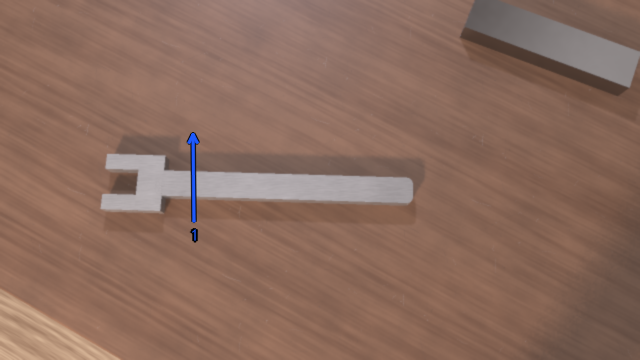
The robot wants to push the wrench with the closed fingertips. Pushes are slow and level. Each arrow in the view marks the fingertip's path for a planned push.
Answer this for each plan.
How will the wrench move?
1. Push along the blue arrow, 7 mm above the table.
It slides, and turns clockwise by about 25° (seen from above).
